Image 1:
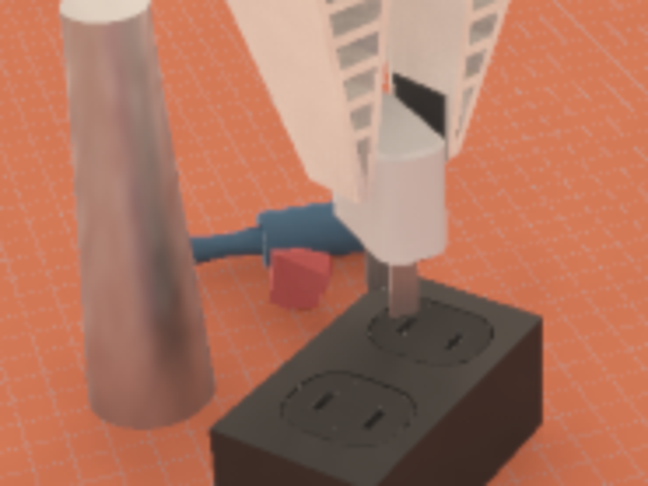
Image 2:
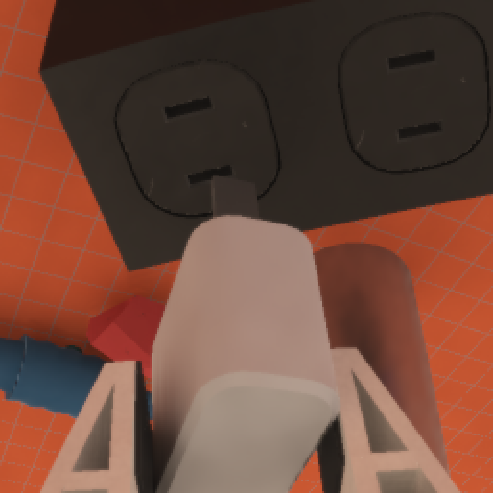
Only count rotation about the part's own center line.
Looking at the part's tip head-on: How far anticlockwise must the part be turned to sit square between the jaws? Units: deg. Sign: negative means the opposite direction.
-17.6
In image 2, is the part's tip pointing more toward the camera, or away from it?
away
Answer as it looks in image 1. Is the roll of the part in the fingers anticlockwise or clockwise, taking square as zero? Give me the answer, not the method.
clockwise
